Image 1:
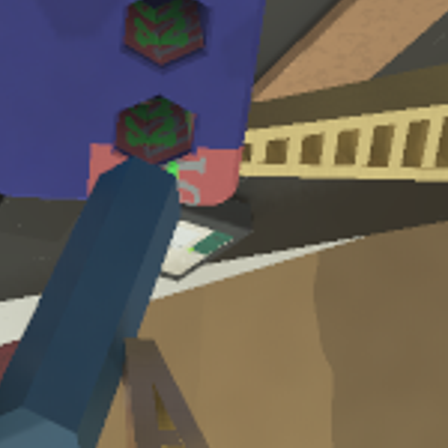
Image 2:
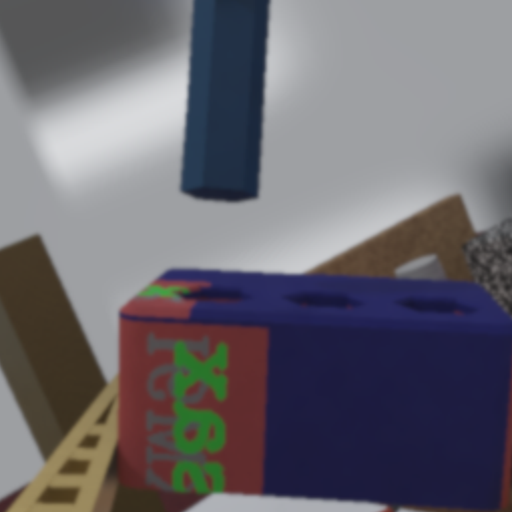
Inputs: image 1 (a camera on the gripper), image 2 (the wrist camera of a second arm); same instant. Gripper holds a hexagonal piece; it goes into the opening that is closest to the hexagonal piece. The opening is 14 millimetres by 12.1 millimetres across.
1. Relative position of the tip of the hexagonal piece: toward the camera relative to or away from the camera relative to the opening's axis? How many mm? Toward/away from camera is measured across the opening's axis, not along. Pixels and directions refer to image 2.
Away, 3.1 mm

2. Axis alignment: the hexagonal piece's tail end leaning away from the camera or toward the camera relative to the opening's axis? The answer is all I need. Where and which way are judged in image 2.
Away

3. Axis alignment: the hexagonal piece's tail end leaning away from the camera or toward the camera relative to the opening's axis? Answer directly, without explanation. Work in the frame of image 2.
Away

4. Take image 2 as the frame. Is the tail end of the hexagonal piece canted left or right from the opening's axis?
Right

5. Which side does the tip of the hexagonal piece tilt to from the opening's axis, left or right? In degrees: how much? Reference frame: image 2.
Left, 2.2 degrees

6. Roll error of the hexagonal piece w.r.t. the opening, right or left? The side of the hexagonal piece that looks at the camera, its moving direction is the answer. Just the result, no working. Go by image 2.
Right
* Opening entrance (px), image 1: (155, 134)
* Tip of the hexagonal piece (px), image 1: (140, 194)
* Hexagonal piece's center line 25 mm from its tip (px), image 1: (96, 297)
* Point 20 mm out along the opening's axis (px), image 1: (163, 209)
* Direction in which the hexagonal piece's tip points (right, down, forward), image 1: [0.31, -0.54, 0.78]
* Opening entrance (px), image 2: (216, 293)
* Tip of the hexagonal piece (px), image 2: (219, 195)
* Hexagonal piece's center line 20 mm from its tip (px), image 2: (227, 78)
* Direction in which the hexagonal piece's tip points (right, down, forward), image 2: [-0.06, 0.99, -0.12]
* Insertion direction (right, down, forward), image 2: [-0.04, 0.99, 0.16]
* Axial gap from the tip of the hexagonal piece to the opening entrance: 16.0 mm
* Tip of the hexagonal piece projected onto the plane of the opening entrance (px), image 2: (217, 290)
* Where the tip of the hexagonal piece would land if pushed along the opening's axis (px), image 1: (135, 135)
